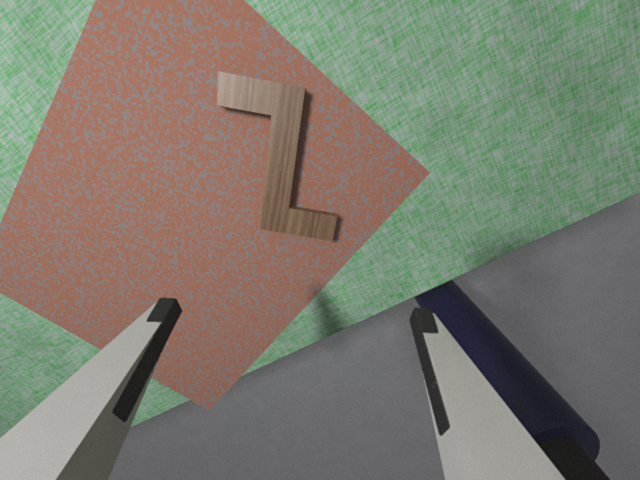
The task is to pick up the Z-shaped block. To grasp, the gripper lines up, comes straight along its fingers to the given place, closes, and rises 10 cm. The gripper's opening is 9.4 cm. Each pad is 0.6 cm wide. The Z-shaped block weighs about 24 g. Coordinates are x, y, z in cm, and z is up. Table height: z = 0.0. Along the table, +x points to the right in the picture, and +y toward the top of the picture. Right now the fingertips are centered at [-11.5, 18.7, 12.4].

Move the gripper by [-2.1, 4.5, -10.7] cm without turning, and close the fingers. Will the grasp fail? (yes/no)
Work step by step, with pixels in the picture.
Open fingertips: [215, 168] and [345, 173]
Their height above the table: 1.7 cm
Way in: clear.
Between the pads: nothing. They close 0.6 cm short of it.
Answer: yes

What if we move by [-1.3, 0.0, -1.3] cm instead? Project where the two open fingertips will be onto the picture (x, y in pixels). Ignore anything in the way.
[166, 288] and [373, 296]

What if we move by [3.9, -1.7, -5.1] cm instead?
[291, 283] and [447, 289]

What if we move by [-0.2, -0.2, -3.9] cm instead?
[213, 267] and [386, 274]

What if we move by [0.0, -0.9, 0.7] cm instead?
[175, 333] and [413, 343]

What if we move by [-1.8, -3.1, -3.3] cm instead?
[188, 318] and [355, 325]

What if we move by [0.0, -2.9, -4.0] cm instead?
[223, 309] and [385, 316]

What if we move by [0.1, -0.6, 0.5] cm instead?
[178, 325] and [414, 335]

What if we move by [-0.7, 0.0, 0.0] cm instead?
[163, 304] and [393, 313]
